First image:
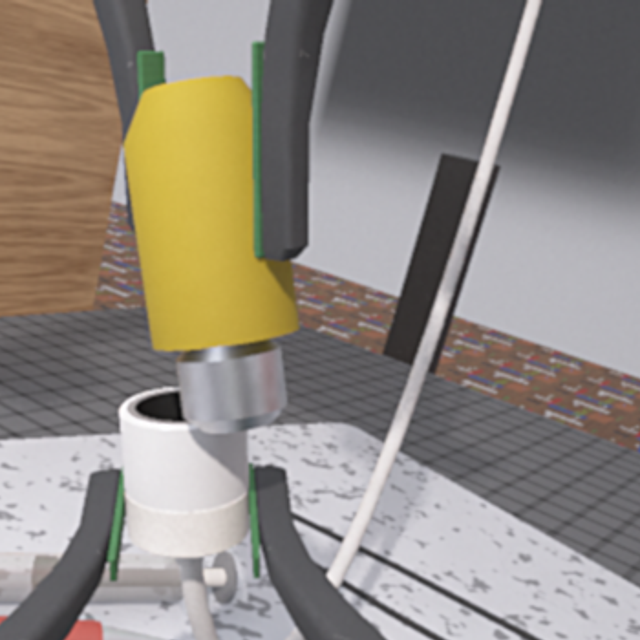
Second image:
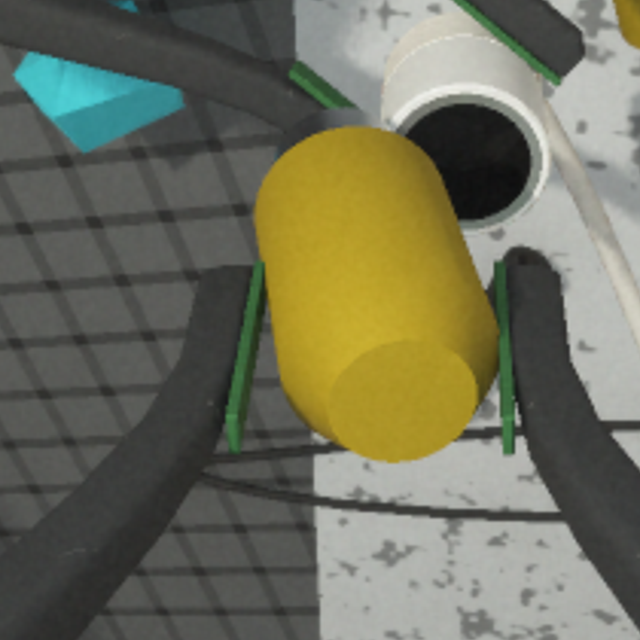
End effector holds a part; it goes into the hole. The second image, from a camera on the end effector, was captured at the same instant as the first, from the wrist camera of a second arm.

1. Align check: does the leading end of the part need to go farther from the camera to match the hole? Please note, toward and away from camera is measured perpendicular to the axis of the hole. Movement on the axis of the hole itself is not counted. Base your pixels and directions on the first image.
Yes

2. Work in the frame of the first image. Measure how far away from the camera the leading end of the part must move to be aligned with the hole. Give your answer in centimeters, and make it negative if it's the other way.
1.38

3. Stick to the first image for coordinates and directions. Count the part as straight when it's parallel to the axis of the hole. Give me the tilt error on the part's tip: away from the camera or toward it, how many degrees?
Toward the camera, 9°

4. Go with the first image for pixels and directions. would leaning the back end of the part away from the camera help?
no

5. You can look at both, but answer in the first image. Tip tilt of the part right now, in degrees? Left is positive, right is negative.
-6°

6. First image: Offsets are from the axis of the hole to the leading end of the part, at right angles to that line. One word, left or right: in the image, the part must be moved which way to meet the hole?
left

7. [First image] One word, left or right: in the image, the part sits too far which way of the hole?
right

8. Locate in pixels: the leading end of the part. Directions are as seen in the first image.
x=237, y=424

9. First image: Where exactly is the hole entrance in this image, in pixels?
x=183, y=405

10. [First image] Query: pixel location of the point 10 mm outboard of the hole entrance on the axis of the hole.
x=181, y=349

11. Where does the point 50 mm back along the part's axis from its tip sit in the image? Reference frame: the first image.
x=194, y=98

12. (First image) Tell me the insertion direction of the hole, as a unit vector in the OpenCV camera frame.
[0.04, 0.94, 0.35]

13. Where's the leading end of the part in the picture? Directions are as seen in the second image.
x=335, y=157

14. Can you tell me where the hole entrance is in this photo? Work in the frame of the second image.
x=464, y=163

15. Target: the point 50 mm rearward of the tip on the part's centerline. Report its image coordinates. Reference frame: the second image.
x=400, y=393

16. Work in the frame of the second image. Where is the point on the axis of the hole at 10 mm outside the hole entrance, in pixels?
x=465, y=202

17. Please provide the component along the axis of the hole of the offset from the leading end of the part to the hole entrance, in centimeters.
0.12 cm

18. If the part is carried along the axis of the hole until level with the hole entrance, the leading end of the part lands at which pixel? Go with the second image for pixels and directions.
x=336, y=152

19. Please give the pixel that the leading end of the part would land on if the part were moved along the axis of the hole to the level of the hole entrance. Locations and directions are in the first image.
x=237, y=431

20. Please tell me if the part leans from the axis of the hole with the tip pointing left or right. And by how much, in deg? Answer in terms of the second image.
Left, 11 degrees

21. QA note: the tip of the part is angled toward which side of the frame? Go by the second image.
Left
